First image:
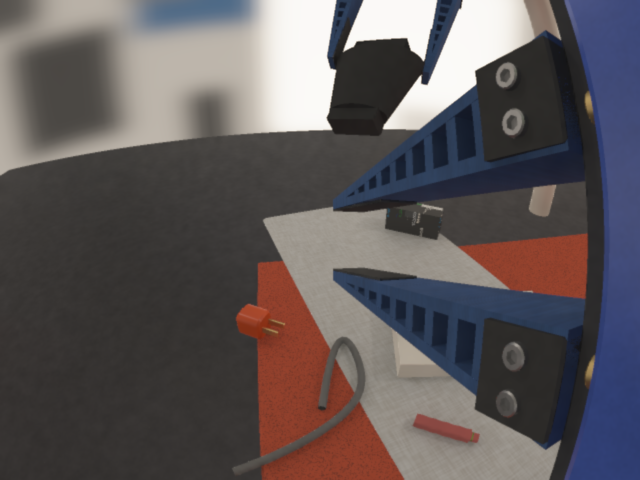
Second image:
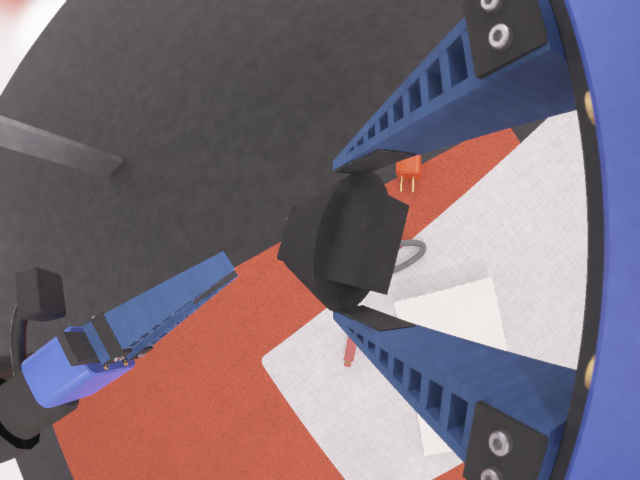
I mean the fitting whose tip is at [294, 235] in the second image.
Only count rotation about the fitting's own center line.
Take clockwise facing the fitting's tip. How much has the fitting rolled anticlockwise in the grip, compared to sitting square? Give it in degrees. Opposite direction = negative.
+17

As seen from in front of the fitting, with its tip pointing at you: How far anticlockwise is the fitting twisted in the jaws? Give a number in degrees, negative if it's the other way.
+17

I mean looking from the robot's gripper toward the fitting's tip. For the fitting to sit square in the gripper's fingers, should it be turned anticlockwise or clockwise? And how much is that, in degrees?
17° anticlockwise

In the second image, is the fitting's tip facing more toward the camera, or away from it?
Away
